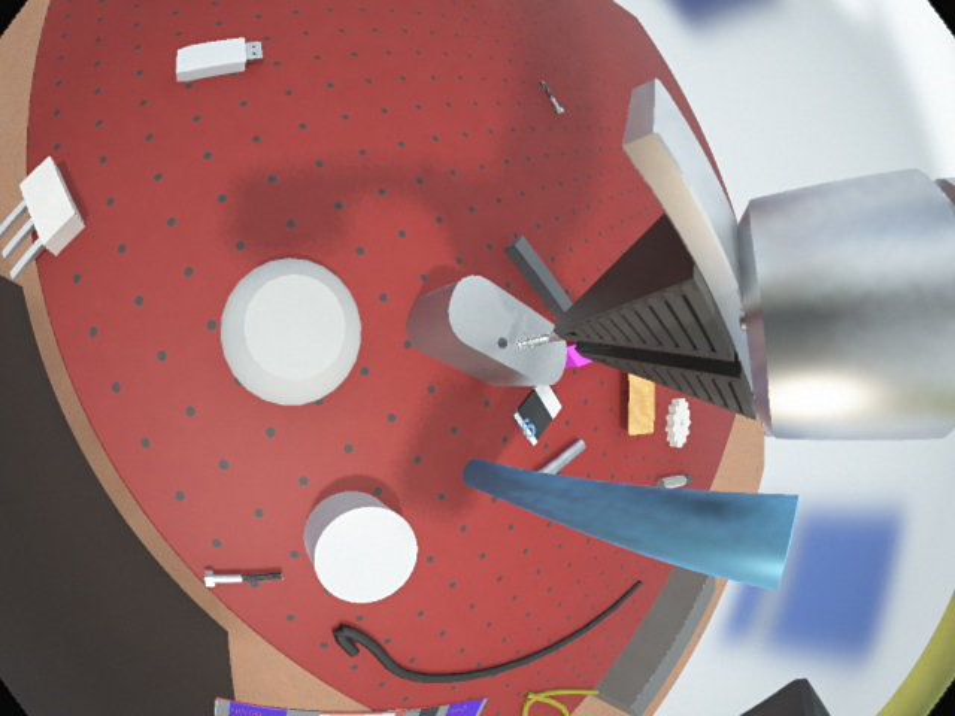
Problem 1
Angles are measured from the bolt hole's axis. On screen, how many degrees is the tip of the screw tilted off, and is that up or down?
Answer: 4°, down
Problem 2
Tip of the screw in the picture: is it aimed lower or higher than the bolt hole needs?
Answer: lower
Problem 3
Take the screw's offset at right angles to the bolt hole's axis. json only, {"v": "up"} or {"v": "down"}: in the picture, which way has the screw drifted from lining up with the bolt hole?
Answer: {"v": "down"}
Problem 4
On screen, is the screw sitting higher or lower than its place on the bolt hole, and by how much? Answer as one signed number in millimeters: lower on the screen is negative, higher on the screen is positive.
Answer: -1.7 mm
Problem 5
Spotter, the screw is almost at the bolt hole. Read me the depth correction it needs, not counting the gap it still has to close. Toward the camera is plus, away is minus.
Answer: +2.5 mm
